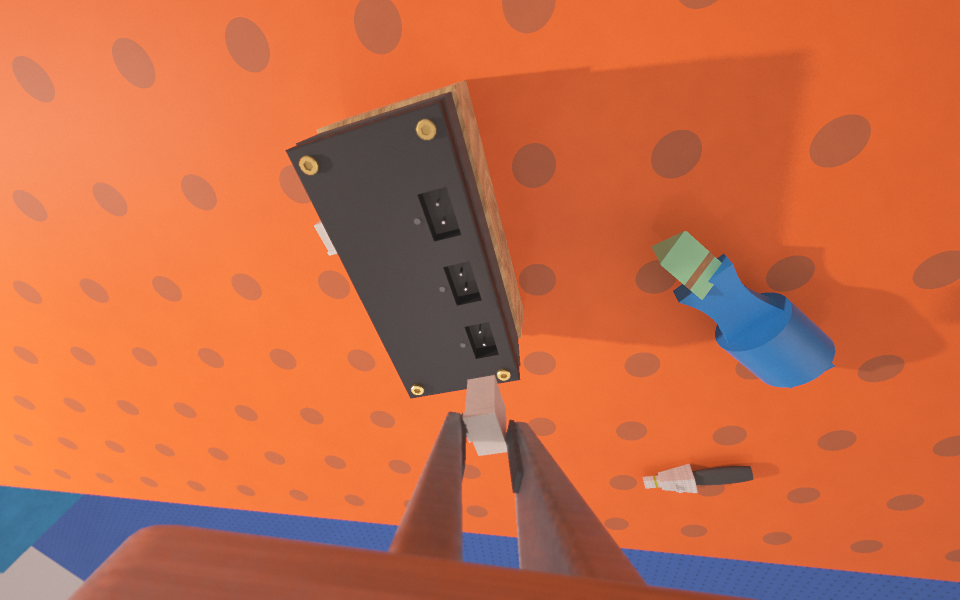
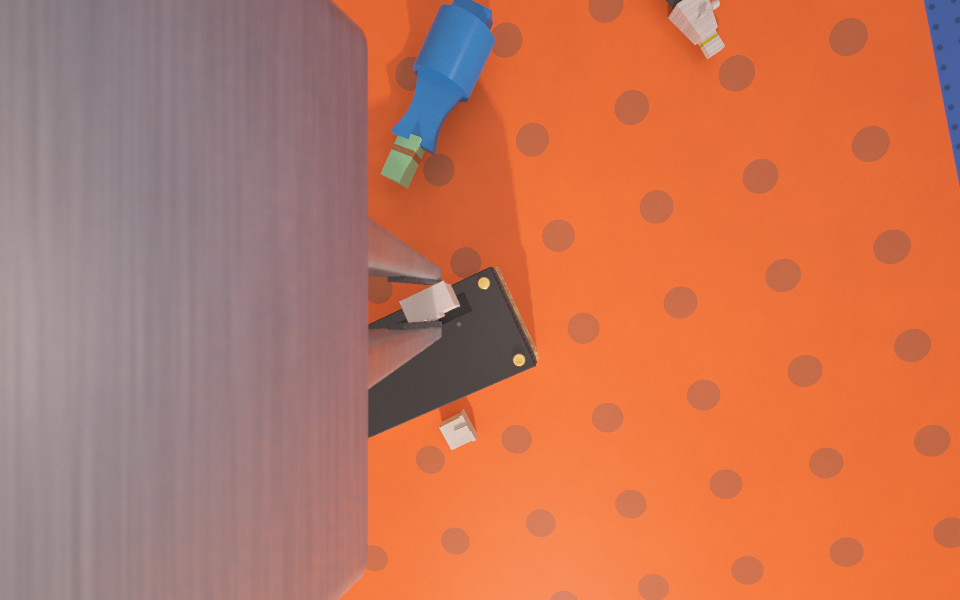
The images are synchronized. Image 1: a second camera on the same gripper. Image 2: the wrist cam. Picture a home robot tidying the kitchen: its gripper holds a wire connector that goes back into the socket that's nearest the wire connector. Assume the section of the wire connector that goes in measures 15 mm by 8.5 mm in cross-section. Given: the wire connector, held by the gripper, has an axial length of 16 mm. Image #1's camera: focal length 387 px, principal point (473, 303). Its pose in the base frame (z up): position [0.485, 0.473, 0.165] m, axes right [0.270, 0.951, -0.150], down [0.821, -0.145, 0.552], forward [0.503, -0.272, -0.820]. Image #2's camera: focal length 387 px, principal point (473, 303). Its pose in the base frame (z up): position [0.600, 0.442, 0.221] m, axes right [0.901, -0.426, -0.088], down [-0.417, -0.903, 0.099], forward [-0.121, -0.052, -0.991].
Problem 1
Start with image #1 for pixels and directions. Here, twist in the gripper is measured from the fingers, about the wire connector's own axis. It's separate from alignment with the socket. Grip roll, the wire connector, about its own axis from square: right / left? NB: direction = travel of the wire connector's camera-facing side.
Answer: left
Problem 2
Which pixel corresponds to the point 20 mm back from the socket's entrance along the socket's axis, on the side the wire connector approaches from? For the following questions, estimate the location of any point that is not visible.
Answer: (480, 378)
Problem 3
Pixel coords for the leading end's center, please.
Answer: (487, 394)
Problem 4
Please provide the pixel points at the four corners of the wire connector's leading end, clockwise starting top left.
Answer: (467, 379), (494, 374), (505, 408), (480, 412)
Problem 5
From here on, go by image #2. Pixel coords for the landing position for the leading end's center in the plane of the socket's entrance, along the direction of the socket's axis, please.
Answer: (451, 303)
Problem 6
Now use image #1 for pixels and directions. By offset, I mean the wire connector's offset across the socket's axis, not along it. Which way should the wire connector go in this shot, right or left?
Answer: It should go left.
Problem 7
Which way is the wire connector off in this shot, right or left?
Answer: It's off to the right.
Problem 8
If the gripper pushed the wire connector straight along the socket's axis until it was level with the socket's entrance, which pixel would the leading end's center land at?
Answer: (488, 341)
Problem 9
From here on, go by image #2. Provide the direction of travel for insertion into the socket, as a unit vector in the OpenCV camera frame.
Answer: [0.13, 0.00, 0.99]
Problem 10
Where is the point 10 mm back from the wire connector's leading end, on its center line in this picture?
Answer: (430, 303)
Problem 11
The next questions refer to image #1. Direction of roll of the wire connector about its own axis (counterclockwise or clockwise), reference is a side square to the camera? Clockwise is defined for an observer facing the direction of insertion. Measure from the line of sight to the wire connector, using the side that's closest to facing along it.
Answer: counterclockwise
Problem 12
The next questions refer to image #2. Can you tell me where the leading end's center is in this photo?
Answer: (437, 303)
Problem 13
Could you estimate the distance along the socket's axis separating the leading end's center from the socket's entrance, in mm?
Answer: 26.9
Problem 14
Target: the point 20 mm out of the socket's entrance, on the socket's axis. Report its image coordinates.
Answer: (442, 309)
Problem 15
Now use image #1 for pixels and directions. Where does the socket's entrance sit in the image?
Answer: (482, 341)
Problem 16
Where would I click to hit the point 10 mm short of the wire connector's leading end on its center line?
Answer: (486, 419)
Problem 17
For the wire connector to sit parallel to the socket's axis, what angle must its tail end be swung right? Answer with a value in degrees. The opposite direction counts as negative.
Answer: 0.1
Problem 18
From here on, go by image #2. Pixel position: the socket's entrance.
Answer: (452, 308)
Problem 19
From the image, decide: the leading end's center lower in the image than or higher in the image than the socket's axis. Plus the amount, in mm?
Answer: 2.4 mm higher
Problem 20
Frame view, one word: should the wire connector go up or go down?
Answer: down
